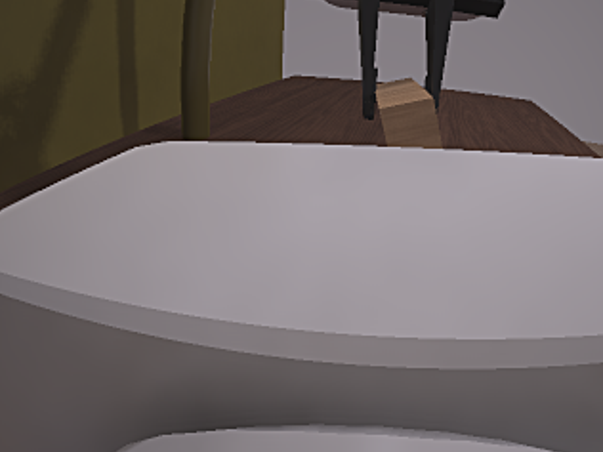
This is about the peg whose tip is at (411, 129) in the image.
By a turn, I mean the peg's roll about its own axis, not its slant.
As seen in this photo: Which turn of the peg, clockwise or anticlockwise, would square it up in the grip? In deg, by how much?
18° clockwise
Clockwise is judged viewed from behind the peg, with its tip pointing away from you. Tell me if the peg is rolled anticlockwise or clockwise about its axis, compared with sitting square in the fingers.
clockwise
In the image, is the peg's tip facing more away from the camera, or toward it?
toward
